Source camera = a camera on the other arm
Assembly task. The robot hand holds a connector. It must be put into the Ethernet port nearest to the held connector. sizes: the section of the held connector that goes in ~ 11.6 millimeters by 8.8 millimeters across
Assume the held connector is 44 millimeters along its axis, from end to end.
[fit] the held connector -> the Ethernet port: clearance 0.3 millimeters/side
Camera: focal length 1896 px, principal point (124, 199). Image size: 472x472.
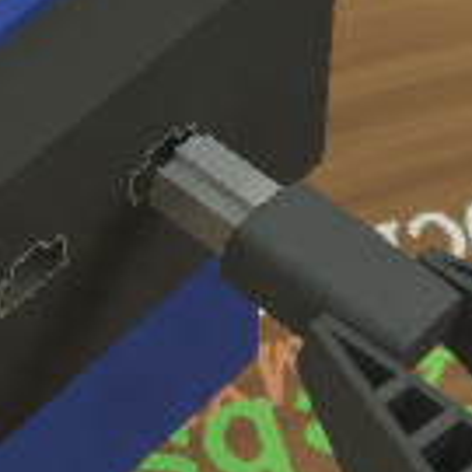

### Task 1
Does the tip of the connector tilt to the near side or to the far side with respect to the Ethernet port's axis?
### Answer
Near side

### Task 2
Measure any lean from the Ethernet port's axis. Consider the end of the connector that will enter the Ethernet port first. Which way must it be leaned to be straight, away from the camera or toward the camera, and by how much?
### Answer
Away from the camera, 4°

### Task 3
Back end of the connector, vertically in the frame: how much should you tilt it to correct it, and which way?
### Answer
4°, down

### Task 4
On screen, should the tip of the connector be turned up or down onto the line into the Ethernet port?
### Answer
up

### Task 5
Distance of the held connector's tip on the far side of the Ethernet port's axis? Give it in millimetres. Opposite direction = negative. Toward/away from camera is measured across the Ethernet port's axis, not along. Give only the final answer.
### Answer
0.6

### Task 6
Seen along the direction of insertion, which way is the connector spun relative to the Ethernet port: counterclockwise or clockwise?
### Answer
It's spun clockwise.

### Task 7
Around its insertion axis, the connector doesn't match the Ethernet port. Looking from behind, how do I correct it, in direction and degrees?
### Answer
Counter-clockwise by 19°
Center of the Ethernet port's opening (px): (163, 164)
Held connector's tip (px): (177, 167)
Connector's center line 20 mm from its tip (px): (286, 246)
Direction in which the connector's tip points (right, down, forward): [-0.75, -0.56, 0.34]
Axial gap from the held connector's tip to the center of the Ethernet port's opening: 1.8 mm
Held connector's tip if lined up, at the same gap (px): (172, 171)
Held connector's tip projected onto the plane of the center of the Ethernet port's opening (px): (168, 160)
